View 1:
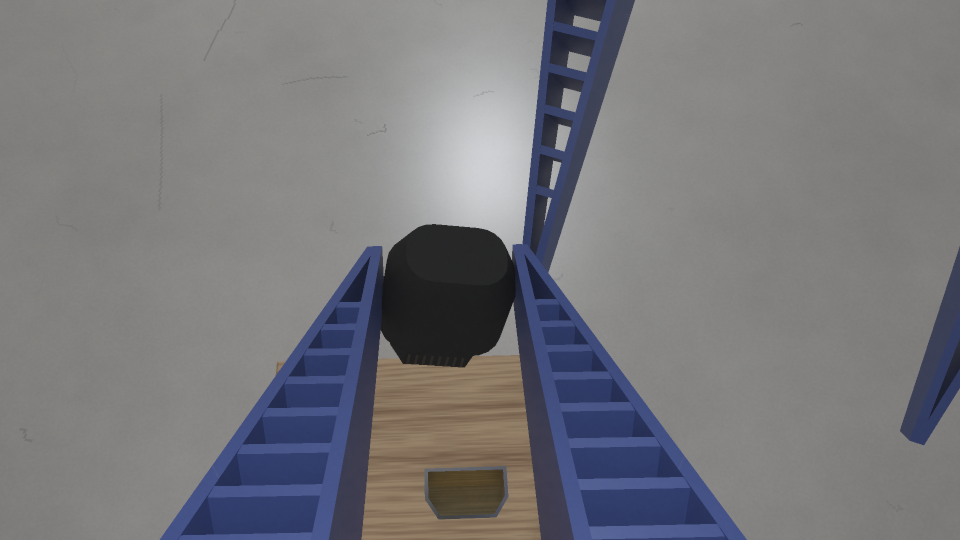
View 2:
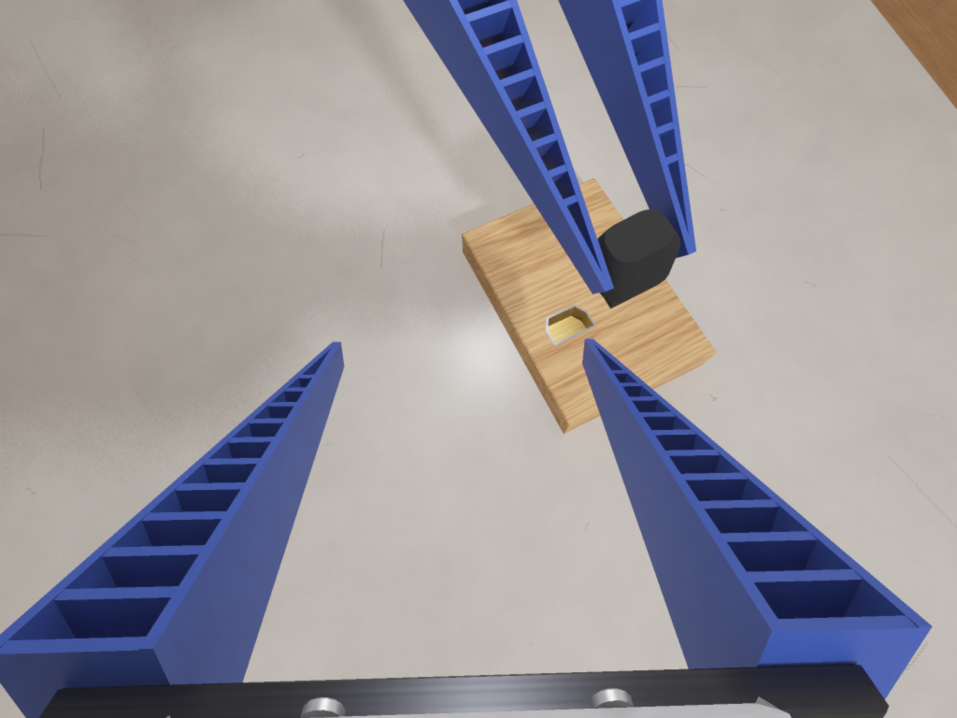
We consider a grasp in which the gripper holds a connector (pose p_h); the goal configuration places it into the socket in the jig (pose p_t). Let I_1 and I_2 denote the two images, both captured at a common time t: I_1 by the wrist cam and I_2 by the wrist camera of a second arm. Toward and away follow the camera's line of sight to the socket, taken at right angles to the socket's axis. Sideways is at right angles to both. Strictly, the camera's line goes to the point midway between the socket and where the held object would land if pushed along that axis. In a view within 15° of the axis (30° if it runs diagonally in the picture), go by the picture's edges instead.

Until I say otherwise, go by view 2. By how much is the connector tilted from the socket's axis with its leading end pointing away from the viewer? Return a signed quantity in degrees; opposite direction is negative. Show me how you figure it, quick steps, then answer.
Leading end at (626, 283)
20 mm back along its center line: (634, 252)
If it were straight, that would be at (644, 248)
The difference has a component of 6.8 px toward the viewer
At about 3.05 px/mm, that's 6.8 / 3.05 = 2.2 mm
Its upper end leans asin(2.2 / 20) = 6° that way, so its leading end points away from the viewer
=> 6
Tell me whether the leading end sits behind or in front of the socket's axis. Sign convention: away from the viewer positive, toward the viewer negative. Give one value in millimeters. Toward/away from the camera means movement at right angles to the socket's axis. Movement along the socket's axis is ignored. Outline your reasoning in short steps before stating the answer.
View 2: leading end at (626, 283), socket at (568, 323)
View 1: leading end at (433, 343), socket at (466, 492)
Let g be the gap along the axis, d the offset away from view 2's camera, and s the offset to the right in view 2
s ≈ 13.0 mm
In view 2 it looks 17.6 mm out along the axis: 0.44 g + 0.9 d - 0.06 s = 17.6
In view 1 it looks 28.2 mm out along the axis: 0.39 g - 0.62 d + 0.69 s = 28.2
Solving: g = 46.0 mm, d = -2.1 mm
=> -2.1
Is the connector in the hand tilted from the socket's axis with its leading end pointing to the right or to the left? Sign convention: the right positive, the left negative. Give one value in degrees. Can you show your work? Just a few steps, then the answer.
Leading end at (626, 283)
20 mm back along its center line: (634, 252)
If it were straight, that would be at (644, 248)
The difference has a component of 8.0 px to the left
At about 3.66 px/mm, that's 8.0 / 3.66 = 2.2 mm
Its upper end leans asin(2.2 / 20) = 6° that way, so its leading end points to the right
=> 6
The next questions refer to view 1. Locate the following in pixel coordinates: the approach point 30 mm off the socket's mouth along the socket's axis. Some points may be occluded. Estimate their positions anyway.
(467, 433)
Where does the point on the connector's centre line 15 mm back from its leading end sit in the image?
(444, 300)
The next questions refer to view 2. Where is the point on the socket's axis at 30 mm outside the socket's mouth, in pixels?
(581, 287)
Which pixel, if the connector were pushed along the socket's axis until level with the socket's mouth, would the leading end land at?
(596, 340)
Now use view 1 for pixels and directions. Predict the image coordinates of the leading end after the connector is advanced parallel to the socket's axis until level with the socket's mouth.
(437, 447)
